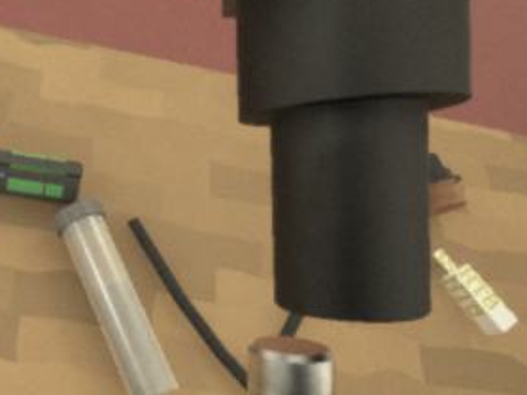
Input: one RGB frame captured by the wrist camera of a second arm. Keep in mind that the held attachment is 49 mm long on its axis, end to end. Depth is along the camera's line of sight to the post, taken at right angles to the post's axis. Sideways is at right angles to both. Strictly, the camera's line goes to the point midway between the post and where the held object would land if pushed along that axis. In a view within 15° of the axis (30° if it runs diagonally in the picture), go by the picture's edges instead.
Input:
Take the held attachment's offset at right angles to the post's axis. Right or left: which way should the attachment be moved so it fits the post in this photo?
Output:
left
